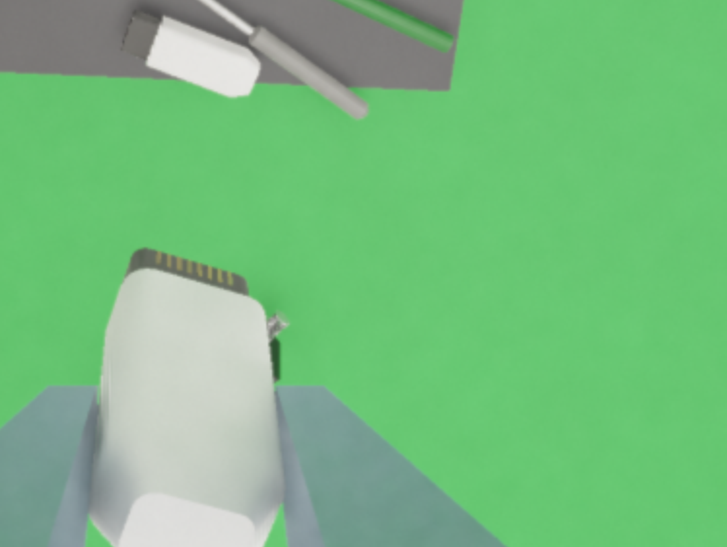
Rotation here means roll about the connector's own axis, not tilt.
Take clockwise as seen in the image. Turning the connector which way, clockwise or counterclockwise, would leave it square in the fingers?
counterclockwise
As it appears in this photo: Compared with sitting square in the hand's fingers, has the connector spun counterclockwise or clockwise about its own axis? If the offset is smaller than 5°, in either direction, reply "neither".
clockwise
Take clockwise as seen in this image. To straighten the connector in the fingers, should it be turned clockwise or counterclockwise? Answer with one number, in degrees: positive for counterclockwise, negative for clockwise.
18
